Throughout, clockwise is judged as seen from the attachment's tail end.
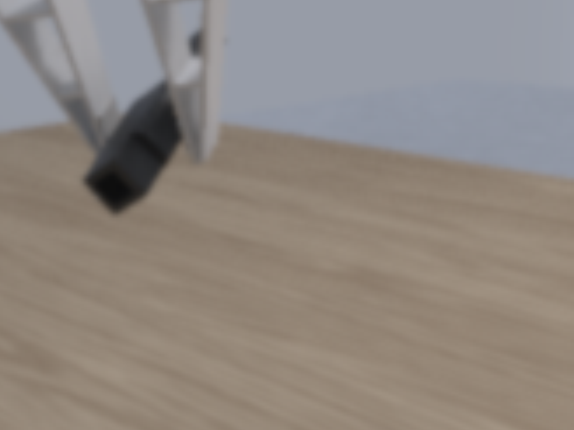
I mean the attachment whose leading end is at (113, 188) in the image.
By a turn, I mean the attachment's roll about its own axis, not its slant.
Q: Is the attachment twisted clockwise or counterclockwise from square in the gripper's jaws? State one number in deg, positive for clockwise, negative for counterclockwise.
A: +29

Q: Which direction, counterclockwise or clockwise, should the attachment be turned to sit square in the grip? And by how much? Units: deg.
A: Counterclockwise, 29°

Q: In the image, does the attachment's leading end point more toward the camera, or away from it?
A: Toward
